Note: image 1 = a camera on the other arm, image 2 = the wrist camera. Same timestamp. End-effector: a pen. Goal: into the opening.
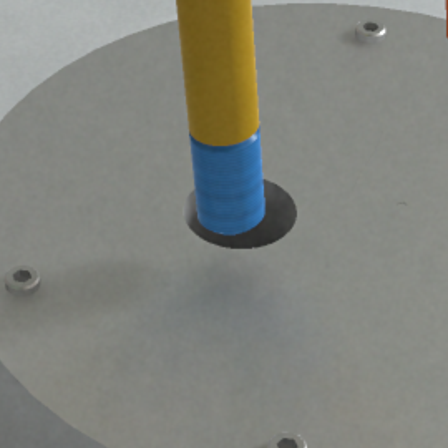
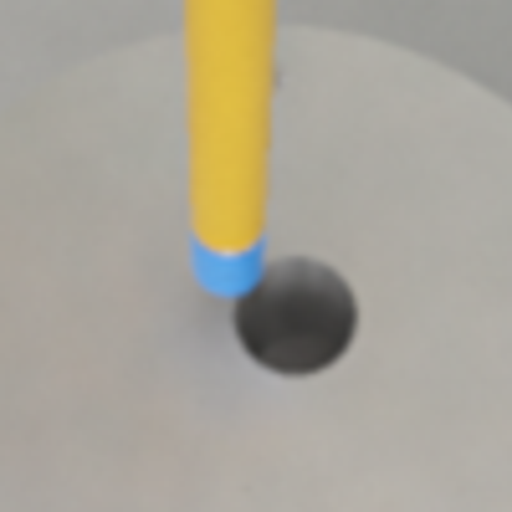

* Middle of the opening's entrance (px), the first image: (240, 211)
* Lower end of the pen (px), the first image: (231, 218)
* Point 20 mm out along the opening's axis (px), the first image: (245, 88)
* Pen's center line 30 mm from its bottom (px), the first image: (214, 13)
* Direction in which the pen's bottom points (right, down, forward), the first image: [0.10, 0.73, 0.68]
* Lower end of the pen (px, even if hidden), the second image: (228, 265)
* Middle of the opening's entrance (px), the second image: (295, 315)
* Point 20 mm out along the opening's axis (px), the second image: (290, 267)
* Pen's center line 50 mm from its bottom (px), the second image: (229, 79)
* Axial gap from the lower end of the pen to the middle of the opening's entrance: 6.4 mm
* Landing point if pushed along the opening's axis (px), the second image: (231, 280)
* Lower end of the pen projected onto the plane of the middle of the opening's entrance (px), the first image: (230, 256)

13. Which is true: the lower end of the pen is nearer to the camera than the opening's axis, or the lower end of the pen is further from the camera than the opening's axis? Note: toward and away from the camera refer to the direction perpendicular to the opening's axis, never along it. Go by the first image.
Nearer

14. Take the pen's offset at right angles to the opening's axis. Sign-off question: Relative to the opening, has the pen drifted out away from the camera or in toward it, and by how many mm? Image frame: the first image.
In toward the camera, 8.9 mm

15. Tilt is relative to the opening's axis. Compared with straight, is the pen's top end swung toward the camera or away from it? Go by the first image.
The top end is swung away from the camera.

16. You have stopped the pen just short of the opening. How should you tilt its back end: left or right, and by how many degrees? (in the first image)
Right, 5°

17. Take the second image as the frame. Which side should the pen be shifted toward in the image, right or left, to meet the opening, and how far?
Right, 7.0 mm

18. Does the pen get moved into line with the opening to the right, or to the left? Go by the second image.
right
